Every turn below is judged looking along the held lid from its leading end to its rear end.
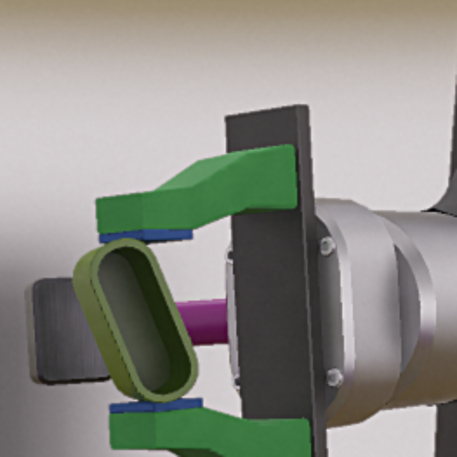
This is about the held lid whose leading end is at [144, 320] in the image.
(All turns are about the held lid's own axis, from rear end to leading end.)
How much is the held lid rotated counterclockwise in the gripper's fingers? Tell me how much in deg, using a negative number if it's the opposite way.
19
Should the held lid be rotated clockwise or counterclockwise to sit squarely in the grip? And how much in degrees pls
clockwise, 19 deg
